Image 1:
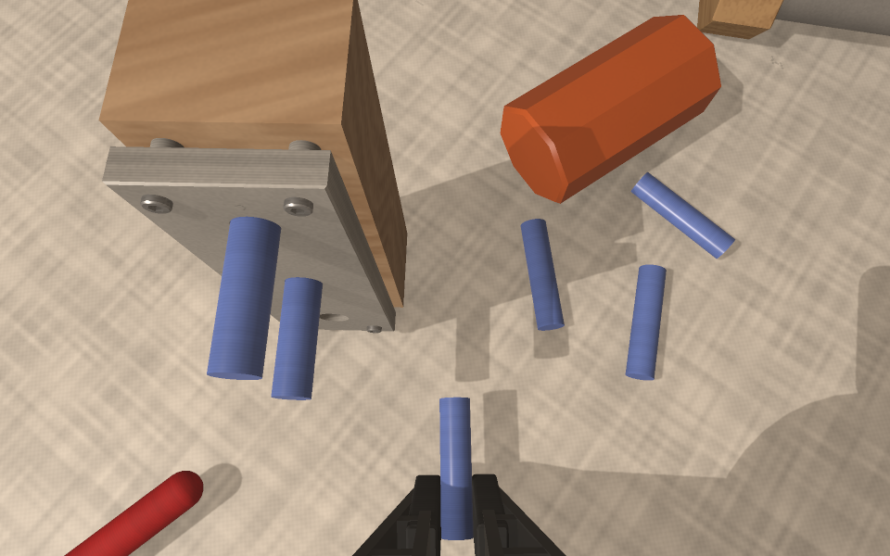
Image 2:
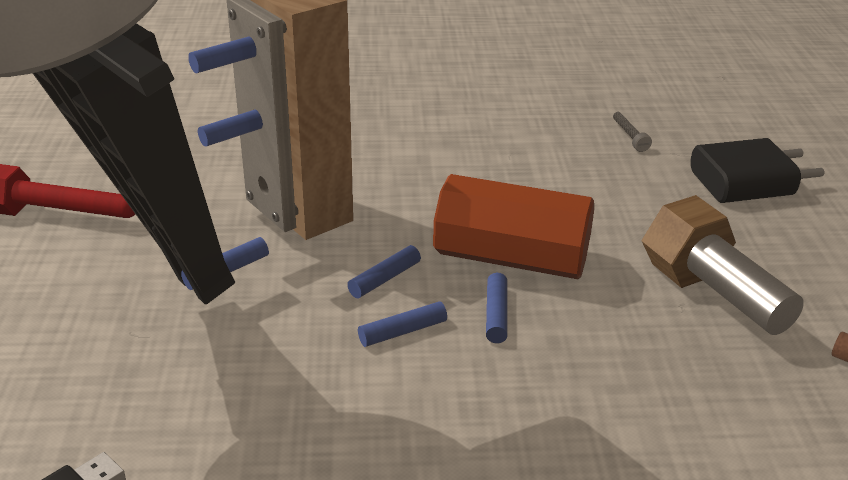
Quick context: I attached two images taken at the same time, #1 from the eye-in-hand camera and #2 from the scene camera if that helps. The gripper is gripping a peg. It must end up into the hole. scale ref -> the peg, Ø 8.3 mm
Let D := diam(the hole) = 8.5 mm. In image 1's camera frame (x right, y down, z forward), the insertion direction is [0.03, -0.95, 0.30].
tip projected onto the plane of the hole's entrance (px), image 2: (306, 229)
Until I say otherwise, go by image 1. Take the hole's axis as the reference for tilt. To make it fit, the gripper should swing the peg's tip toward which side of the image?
Right
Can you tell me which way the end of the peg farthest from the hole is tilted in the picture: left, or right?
Right
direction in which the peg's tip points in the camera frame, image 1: [-0.01, -0.96, 0.29]
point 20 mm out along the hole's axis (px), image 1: (326, 390)
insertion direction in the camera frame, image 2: [0.78, -0.34, 0.52]
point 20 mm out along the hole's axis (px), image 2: (222, 200)
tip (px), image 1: (454, 398)
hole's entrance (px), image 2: (263, 185)
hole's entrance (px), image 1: (333, 317)
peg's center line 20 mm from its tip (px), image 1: (456, 476)
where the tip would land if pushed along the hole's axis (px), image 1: (456, 324)
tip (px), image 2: (263, 246)
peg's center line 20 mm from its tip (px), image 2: (220, 265)
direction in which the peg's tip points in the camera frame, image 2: [0.76, -0.37, 0.54]
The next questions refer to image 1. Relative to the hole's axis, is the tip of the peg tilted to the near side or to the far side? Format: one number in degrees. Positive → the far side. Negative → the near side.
0
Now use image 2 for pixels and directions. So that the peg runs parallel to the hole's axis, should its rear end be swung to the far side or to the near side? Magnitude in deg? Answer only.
2° to the far side
